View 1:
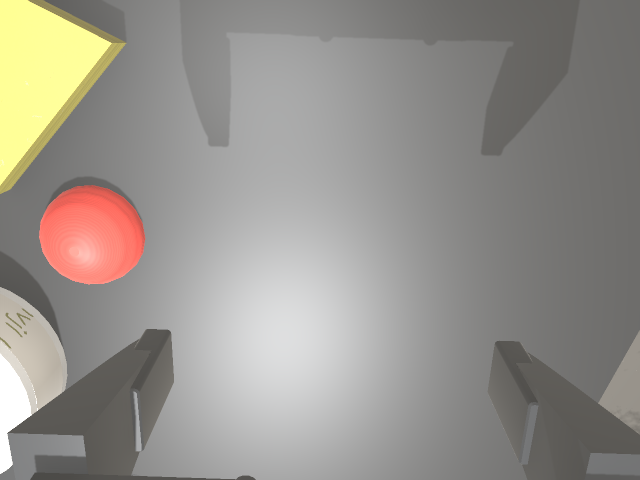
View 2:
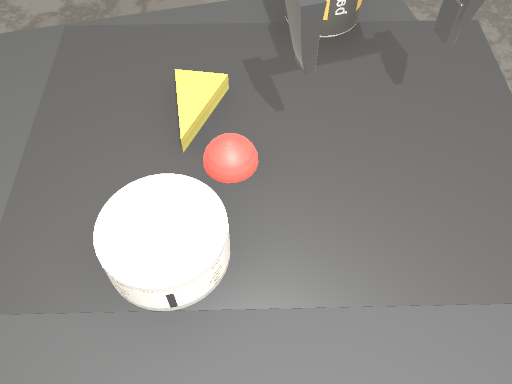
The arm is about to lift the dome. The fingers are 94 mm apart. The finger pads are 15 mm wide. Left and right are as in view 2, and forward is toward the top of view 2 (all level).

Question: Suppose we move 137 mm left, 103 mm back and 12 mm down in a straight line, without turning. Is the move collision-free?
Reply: Yes
